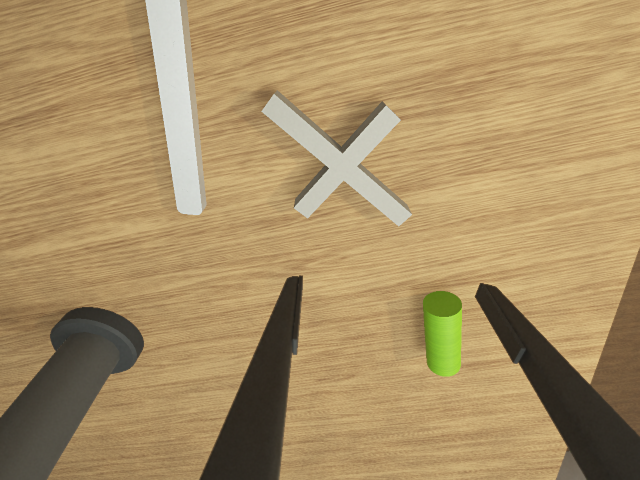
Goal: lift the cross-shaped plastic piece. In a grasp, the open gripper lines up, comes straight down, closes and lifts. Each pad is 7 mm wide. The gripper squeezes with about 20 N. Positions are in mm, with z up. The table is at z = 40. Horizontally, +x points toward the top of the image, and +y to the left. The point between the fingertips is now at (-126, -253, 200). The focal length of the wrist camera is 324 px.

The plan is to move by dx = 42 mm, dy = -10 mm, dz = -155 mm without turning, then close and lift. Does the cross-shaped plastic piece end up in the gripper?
No.
